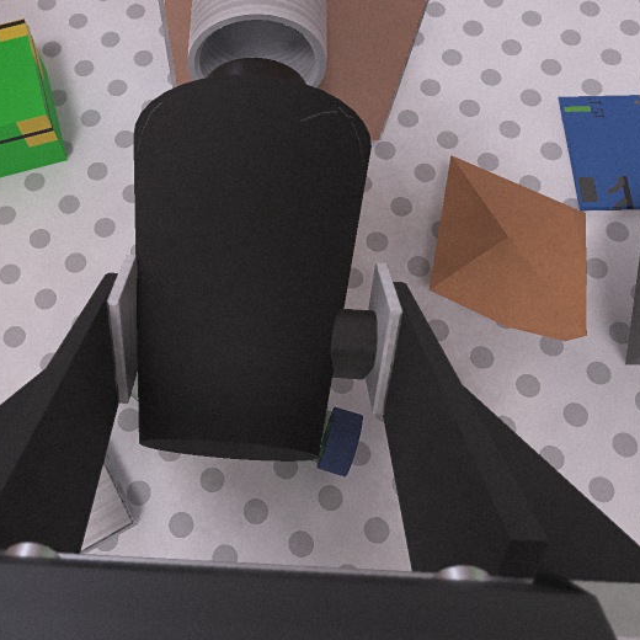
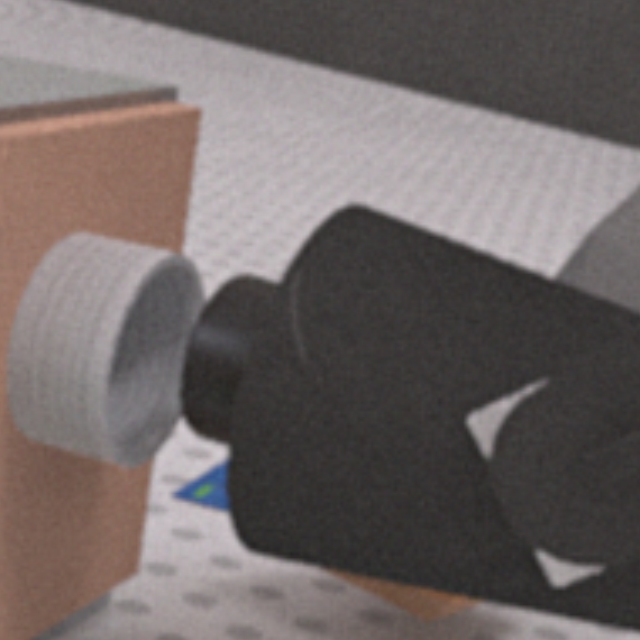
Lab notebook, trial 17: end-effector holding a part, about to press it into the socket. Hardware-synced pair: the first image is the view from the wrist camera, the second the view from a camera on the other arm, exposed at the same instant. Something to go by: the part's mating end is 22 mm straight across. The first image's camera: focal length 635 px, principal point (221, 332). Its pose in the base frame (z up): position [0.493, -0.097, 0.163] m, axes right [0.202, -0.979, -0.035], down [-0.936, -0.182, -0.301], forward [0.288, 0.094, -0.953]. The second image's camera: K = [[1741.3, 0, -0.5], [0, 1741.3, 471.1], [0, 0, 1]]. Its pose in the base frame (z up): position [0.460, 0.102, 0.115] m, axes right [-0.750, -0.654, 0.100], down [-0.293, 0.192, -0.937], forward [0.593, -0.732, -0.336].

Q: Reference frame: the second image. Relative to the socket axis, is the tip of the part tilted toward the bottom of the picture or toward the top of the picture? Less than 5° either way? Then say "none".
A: none

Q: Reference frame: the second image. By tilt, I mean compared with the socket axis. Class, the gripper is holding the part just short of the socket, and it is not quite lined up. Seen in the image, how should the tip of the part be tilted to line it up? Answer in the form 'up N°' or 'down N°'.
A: down 2°

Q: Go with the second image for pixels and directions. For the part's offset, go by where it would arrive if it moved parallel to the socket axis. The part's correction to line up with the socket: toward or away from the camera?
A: Away

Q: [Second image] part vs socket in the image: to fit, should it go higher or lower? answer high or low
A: low

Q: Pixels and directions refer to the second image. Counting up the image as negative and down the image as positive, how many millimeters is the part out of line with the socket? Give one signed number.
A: -3 mm

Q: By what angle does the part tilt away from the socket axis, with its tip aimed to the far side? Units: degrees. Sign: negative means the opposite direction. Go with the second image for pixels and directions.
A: 1
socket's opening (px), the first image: (256, 67)
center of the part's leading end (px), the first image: (255, 93)
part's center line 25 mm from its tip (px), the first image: (246, 207)
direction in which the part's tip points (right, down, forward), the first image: [0.08, -0.96, 0.27]
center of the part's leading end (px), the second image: (219, 354)
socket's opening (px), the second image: (156, 361)
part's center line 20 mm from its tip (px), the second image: (363, 397)
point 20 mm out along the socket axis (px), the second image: (296, 398)
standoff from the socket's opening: 9 mm
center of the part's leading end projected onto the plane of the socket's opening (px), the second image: (159, 339)
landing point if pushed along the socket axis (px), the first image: (256, 57)
